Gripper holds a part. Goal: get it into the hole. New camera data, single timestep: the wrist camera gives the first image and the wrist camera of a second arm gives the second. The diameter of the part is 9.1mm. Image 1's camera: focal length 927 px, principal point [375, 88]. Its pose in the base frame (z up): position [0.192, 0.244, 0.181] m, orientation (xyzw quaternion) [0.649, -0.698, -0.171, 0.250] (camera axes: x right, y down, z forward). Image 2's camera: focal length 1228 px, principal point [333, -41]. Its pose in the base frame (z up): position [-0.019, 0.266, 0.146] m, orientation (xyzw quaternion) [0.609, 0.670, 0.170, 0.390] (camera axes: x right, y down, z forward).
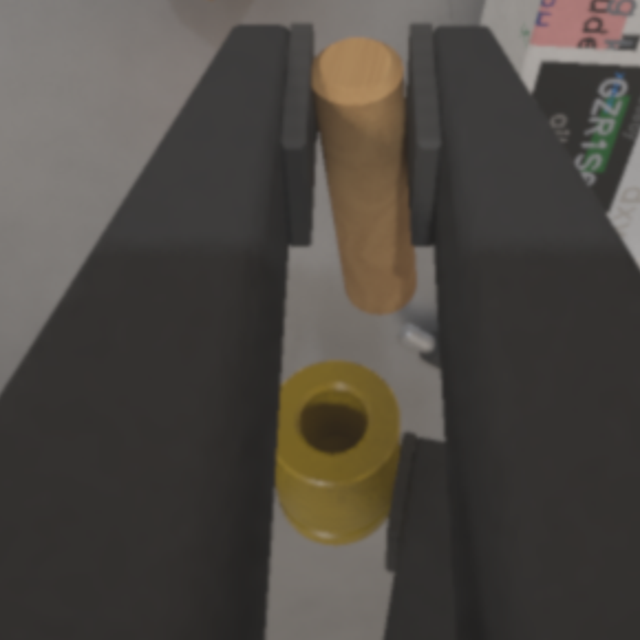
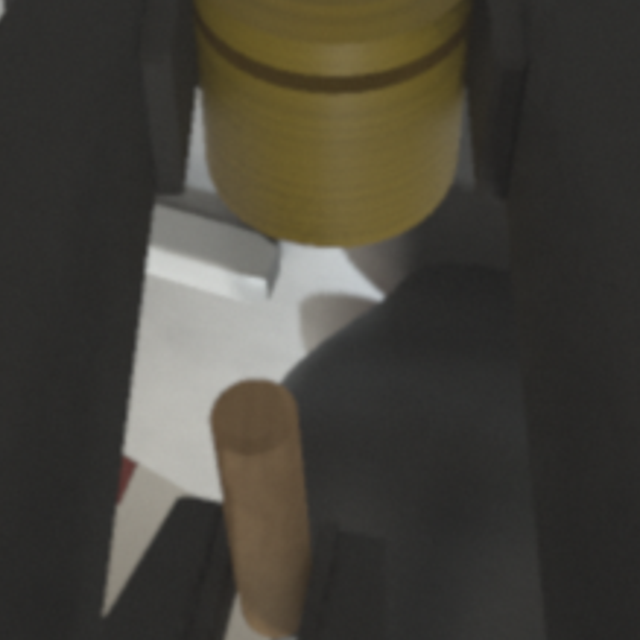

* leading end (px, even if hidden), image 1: [381, 287]
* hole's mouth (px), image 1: [333, 418]
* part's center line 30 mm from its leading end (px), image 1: [363, 130]
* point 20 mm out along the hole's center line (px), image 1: [329, 348]
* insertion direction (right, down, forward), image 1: [0.00, 0.74, 0.67]
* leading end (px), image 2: [252, 408]
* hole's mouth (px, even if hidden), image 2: [331, 148]
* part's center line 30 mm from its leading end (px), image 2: [272, 561]
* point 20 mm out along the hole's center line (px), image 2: [328, 290]
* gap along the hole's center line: 0.039 m
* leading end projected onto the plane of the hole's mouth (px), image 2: [237, 161]
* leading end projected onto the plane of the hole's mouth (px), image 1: [380, 436]

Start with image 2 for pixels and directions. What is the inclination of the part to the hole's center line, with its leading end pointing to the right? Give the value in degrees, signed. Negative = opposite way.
-3

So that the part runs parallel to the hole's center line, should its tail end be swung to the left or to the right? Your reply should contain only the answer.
left

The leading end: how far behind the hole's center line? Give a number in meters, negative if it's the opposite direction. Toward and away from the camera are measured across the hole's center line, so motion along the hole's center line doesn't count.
-0.001

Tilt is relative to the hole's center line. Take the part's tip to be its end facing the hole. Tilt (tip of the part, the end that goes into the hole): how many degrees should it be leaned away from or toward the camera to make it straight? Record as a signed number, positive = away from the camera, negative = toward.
-4°

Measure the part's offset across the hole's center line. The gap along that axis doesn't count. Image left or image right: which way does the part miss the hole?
Image left

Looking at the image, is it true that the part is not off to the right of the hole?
Yes
